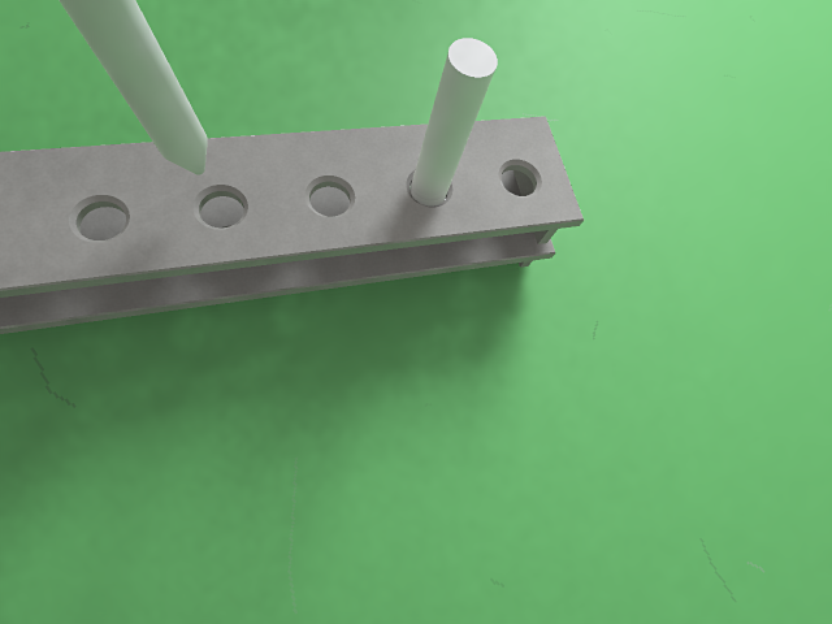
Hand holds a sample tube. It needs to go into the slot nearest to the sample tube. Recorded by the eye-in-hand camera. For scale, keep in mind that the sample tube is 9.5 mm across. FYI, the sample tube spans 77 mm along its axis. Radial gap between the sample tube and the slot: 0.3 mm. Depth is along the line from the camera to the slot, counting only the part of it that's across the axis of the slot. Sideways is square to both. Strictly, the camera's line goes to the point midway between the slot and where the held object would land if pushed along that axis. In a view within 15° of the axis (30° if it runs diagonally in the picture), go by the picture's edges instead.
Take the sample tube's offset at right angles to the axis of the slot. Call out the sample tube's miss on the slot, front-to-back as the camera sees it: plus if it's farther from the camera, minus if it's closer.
+2.3 mm
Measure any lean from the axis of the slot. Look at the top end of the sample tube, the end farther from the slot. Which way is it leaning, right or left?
Left
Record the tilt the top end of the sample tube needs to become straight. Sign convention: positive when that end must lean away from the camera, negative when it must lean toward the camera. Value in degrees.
-5°
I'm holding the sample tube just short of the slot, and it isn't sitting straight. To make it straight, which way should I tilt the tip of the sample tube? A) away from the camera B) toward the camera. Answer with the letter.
A
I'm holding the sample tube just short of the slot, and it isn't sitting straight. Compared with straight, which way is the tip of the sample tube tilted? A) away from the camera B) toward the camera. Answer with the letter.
B
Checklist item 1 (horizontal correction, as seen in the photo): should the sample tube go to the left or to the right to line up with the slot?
Right
